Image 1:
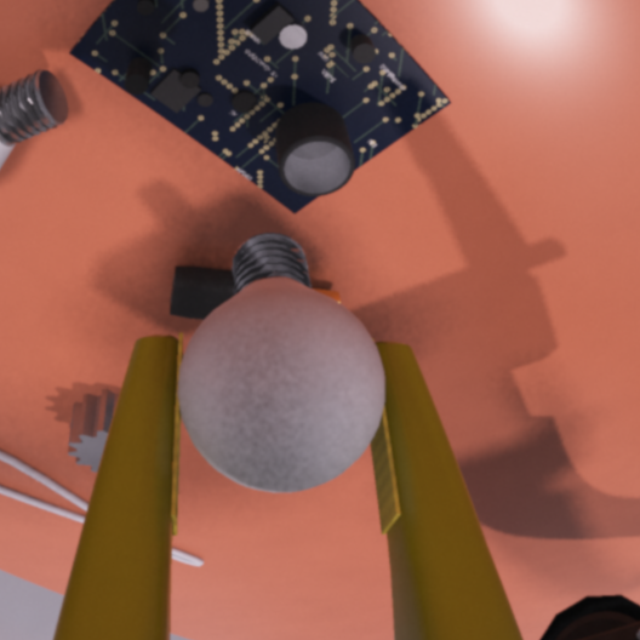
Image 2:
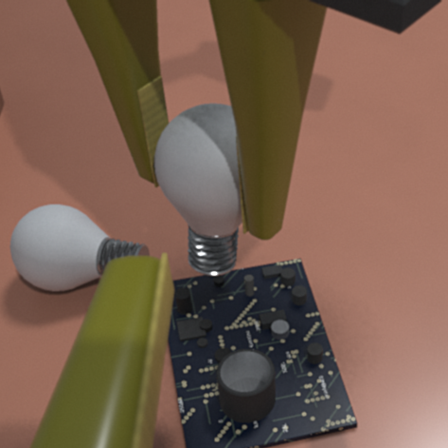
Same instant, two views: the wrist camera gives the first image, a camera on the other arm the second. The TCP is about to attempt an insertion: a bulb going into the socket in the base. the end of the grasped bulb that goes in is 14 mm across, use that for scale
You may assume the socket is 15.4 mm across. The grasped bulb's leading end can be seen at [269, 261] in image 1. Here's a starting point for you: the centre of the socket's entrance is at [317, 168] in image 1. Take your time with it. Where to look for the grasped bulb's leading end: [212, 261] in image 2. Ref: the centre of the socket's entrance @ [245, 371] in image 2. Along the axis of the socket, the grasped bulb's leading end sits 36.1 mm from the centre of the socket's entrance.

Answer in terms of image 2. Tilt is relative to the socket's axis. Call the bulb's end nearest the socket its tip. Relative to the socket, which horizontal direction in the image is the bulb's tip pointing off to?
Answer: Left
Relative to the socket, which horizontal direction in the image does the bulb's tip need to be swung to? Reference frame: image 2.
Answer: Right
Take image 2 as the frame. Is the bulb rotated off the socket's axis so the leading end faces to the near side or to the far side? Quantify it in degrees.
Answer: 7.5° to the near side
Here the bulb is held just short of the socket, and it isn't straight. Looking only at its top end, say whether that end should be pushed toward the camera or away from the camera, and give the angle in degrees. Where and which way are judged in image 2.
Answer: Toward the camera, 7.5°
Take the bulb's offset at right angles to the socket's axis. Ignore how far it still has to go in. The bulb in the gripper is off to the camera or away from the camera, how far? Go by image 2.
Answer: Away from the camera, 12.9 mm.
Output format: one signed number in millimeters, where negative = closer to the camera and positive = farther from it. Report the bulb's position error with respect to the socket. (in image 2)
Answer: 12.9
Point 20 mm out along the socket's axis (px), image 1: [327, 225]
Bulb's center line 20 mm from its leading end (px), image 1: [276, 334]
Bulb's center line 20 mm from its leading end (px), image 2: [214, 202]
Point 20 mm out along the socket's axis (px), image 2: [242, 330]
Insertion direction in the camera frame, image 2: [-0.05, 0.68, 0.73]
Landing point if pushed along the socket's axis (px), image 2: [221, 341]
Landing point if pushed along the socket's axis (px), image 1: [261, 148]
